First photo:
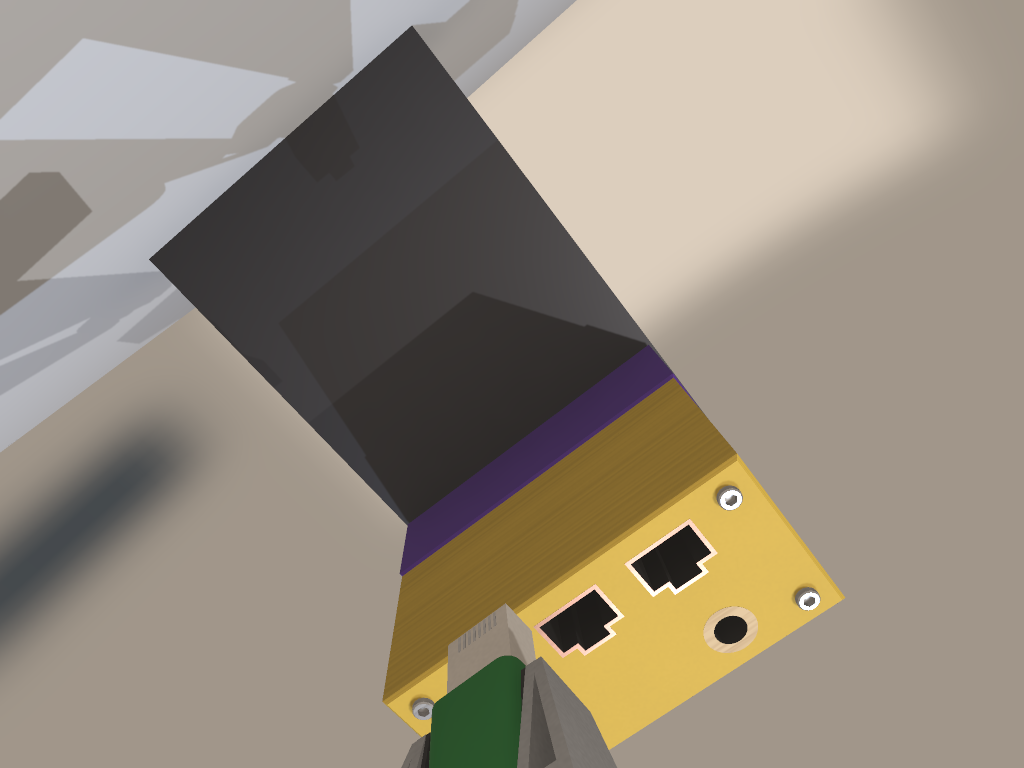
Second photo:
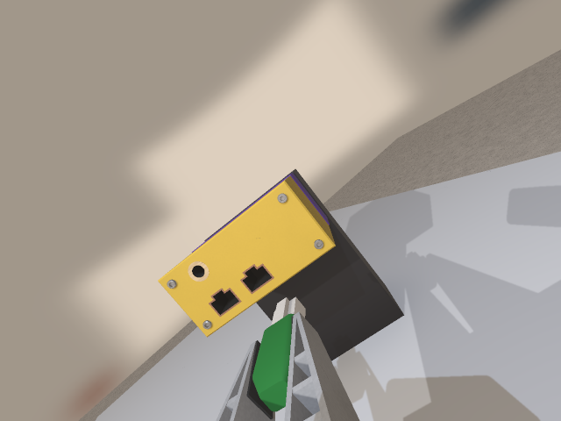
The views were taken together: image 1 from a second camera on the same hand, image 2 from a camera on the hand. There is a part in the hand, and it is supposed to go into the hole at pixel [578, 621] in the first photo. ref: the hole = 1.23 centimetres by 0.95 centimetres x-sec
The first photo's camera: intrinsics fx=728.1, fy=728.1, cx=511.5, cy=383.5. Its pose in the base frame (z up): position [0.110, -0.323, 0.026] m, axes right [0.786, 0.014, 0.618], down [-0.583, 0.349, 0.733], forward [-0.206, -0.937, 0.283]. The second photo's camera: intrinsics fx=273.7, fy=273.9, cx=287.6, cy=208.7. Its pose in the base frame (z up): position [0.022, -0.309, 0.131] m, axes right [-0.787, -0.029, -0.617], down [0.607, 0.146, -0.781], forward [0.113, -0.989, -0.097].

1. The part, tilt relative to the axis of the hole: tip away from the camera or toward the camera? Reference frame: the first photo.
Away
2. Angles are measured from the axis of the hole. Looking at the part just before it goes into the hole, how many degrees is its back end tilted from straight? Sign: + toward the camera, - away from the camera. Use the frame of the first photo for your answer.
+2°
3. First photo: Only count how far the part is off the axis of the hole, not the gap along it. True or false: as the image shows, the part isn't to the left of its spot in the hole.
False
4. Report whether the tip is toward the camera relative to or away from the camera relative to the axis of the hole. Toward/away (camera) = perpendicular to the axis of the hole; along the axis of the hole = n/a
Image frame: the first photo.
Toward
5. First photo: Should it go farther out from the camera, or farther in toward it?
Farther out from the camera, 9 mm.
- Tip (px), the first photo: (489,636)
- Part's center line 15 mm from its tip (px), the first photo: (493,704)
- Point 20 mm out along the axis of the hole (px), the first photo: (596,703)
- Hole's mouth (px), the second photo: (257,279)
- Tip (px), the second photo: (289,309)
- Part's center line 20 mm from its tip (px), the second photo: (285,341)
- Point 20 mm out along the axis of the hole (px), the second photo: (248,300)
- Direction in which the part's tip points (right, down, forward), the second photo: [0.08, -0.21, 0.97]
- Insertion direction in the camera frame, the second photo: [0.07, -0.18, 0.98]
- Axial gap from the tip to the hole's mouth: 13 mm
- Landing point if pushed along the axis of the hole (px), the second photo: (291,294)
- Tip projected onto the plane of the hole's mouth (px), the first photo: (488,588)
